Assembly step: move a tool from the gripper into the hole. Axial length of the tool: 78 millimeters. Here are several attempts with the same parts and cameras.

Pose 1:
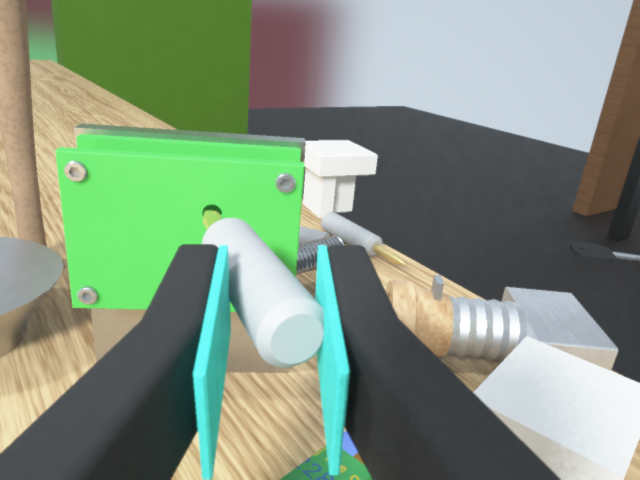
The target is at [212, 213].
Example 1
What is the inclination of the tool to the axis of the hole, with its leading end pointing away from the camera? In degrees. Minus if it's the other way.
7.3
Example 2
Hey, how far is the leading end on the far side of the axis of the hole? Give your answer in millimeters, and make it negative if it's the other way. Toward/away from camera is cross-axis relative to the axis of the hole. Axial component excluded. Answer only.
0
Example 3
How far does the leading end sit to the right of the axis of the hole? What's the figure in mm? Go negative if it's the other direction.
-2
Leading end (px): [206, 211]

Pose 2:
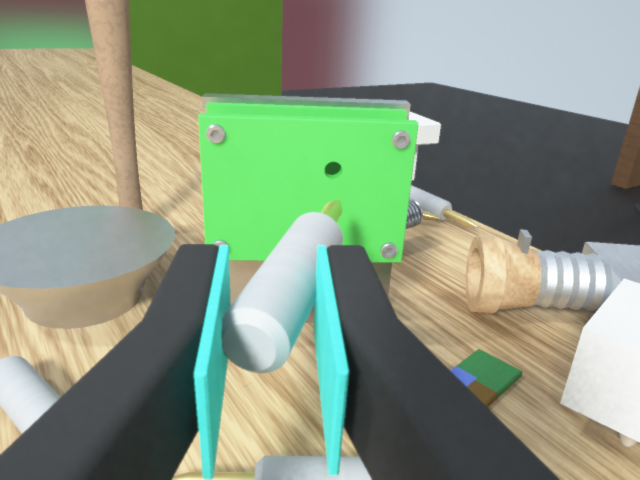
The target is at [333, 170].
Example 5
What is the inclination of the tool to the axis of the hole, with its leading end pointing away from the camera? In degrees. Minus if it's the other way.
4.8
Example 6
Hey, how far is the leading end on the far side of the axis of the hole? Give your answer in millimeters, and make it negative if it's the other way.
4
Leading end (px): [339, 200]

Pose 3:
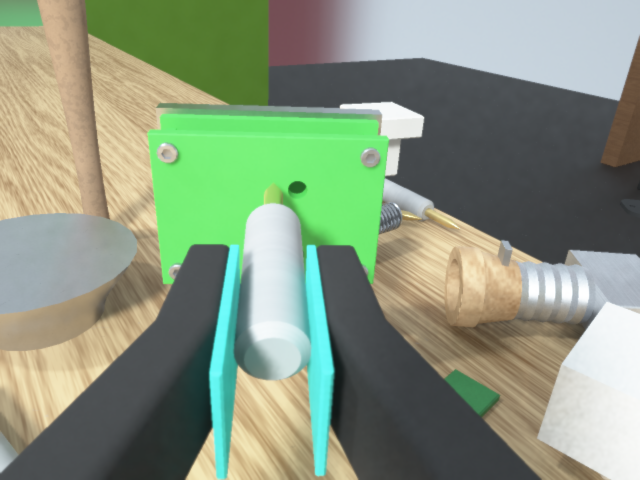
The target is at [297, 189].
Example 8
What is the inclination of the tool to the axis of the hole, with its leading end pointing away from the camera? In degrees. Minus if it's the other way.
-2.3
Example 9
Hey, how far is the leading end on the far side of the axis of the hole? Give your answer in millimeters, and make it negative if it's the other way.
-3
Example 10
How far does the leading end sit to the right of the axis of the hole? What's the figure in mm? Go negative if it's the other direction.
-7
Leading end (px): [273, 183]

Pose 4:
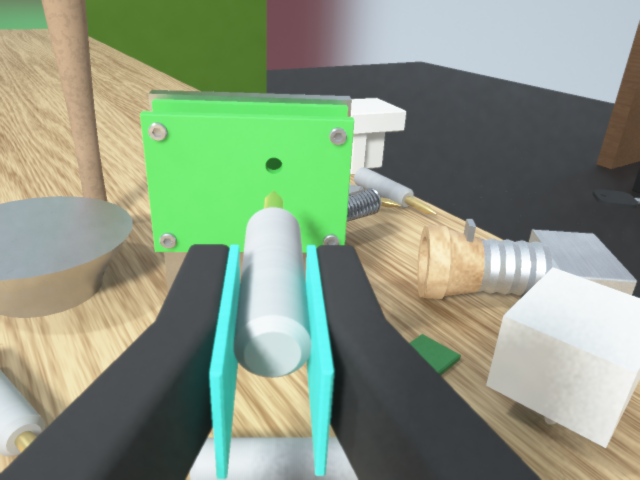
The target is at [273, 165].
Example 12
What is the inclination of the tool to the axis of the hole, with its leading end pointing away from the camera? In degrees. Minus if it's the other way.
0.0
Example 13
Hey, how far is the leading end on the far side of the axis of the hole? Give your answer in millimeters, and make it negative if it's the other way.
0
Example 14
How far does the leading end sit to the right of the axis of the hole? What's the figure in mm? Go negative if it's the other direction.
0
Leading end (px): [273, 191]

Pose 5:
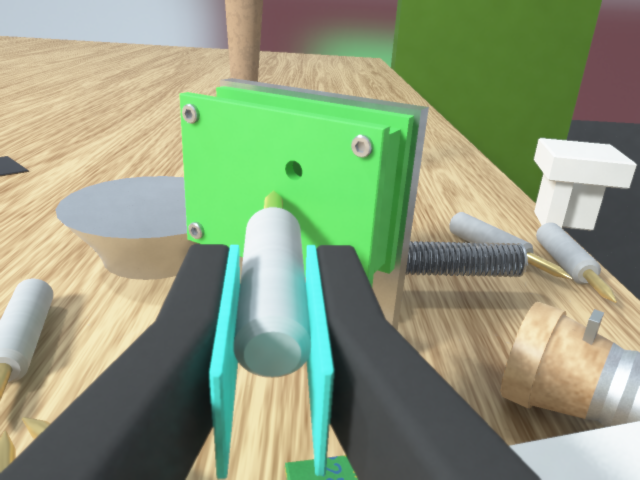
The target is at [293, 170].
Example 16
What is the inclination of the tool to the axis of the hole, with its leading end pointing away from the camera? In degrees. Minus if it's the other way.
28.5
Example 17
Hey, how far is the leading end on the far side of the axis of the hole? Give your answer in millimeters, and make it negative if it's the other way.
10
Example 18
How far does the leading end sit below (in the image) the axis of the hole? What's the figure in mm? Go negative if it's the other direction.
3
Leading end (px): [273, 191]

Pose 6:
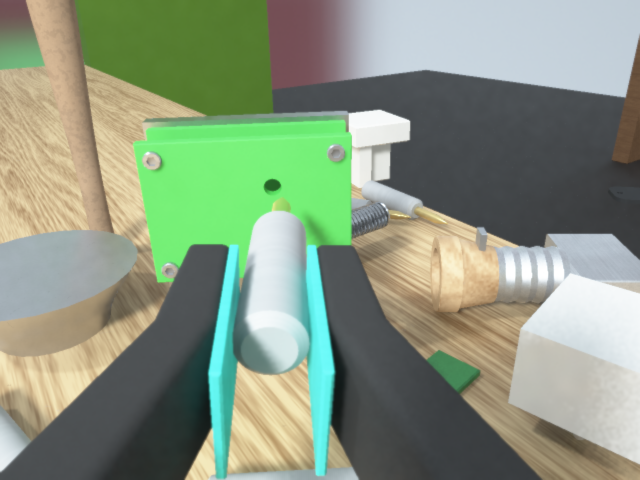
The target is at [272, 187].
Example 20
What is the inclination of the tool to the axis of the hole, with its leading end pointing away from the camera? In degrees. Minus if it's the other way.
0.3
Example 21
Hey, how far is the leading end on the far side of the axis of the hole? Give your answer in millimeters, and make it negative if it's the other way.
-2
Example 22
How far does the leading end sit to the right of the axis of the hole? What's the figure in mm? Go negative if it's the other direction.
3
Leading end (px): [282, 198]

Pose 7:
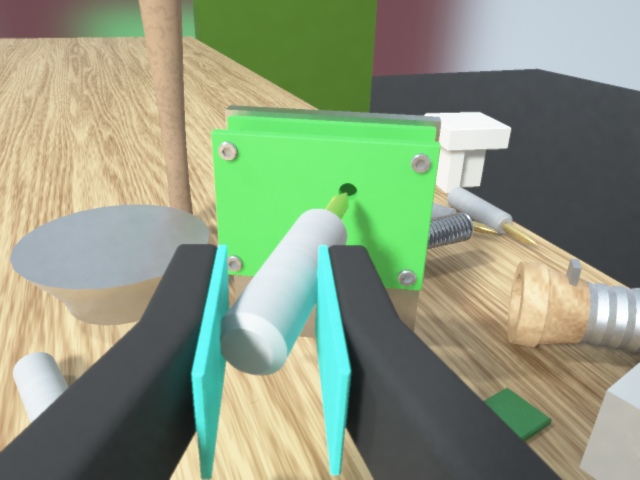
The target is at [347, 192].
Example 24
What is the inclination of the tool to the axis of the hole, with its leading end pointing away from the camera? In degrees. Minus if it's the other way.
-2.1
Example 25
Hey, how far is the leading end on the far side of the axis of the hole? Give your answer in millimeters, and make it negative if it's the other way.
-2
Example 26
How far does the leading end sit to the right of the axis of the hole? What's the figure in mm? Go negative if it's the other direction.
0
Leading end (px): [346, 193]

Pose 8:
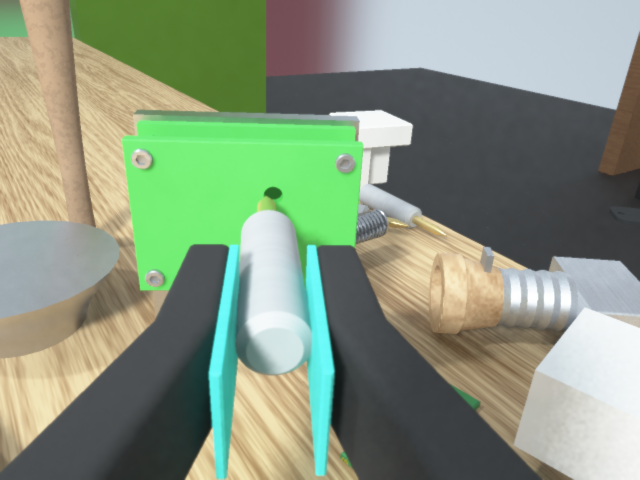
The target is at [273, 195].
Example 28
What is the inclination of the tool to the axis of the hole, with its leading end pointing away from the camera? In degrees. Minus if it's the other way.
1.3
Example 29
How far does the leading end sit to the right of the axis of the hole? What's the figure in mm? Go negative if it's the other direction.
-2
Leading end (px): [266, 197]
